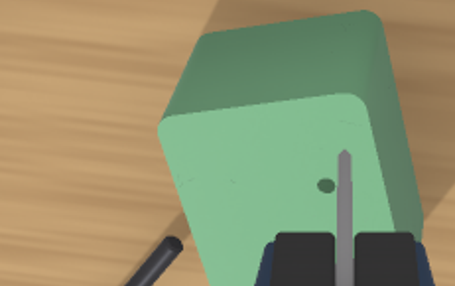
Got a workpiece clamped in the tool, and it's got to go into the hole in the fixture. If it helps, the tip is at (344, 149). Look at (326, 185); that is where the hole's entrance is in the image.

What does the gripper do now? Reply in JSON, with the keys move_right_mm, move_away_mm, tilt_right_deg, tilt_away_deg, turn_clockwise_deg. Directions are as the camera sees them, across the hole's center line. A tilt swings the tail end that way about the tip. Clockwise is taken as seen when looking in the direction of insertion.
{"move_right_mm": -1.6, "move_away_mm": 10.5, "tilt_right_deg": -5, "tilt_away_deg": 10, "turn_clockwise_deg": 0}
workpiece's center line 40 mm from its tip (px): (344, 277)
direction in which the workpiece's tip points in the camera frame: [0.00, -0.45, 0.89]
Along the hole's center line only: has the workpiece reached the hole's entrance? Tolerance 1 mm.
no
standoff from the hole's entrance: 4 mm
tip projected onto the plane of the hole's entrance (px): (347, 134)
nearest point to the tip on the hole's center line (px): (323, 200)
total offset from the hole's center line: 11 mm
